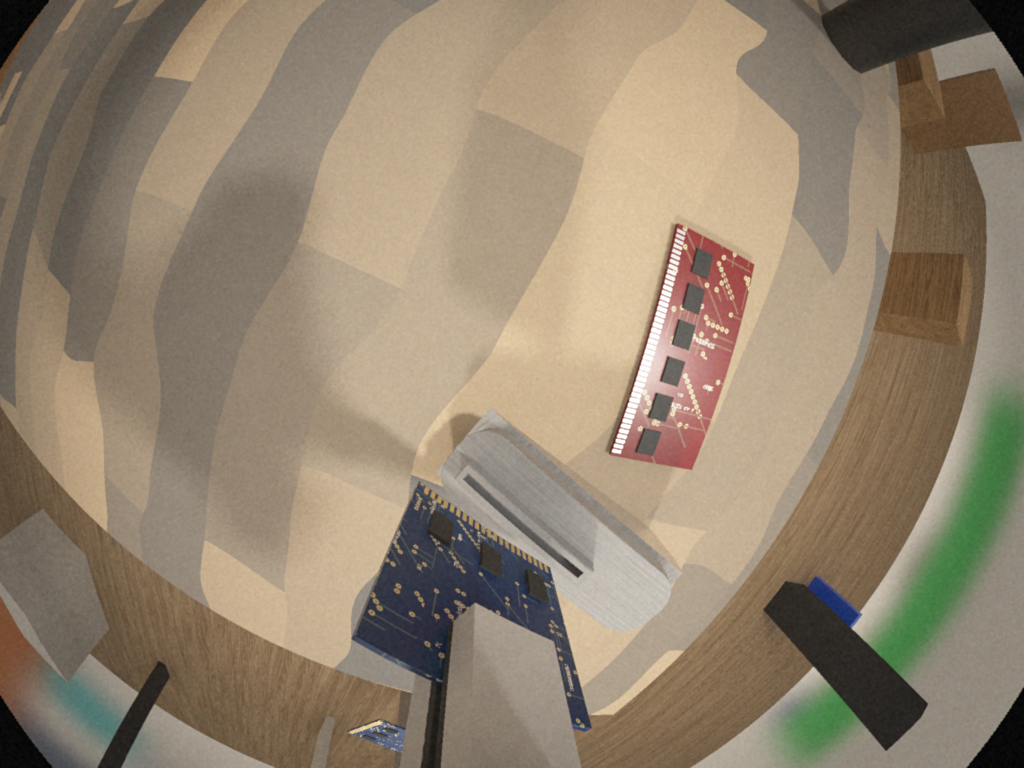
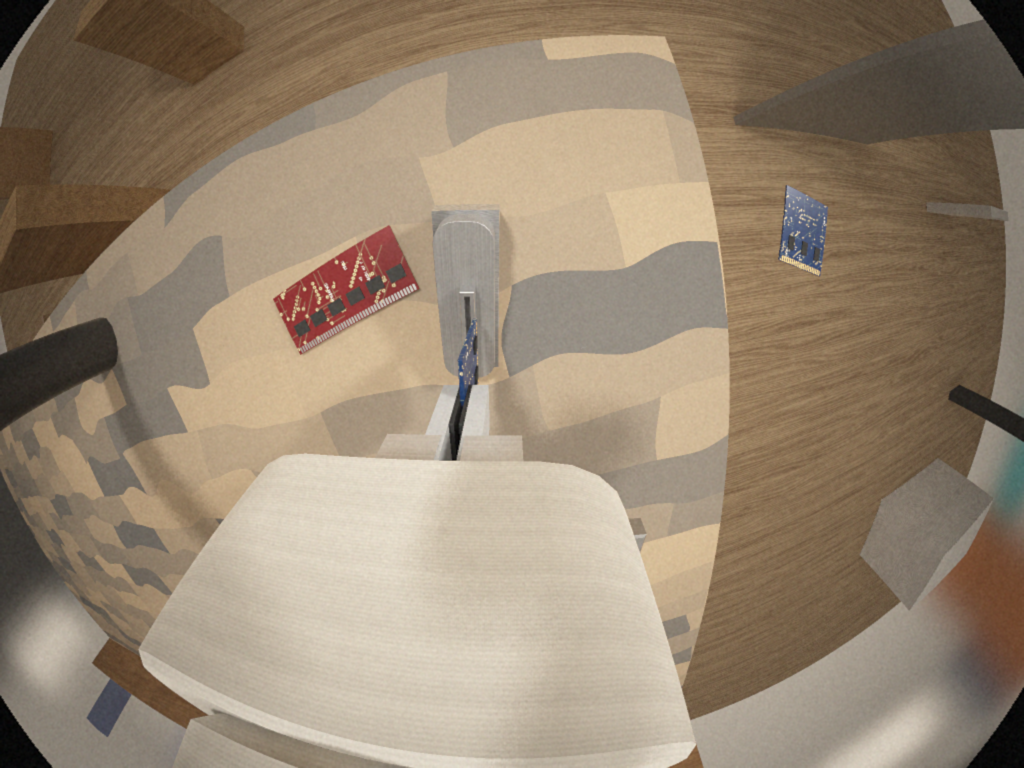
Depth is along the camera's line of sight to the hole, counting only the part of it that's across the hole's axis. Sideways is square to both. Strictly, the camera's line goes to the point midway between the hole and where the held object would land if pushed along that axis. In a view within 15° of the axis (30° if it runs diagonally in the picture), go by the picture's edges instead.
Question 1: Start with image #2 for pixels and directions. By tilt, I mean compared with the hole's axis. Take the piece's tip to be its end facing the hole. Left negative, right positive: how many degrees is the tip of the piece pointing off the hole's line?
3°
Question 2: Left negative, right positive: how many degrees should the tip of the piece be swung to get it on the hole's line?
-3°
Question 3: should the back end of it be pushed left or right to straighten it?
right
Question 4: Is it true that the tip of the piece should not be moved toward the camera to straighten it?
No
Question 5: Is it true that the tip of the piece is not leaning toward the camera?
Yes
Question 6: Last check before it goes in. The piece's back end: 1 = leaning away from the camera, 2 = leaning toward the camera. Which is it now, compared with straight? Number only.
2
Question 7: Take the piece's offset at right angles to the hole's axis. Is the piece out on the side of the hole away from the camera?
Yes
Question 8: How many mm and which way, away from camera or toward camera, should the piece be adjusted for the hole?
7.5 mm toward the camera.
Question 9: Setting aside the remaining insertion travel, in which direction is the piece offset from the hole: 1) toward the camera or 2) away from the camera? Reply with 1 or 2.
2
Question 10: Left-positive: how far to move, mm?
4.9 mm
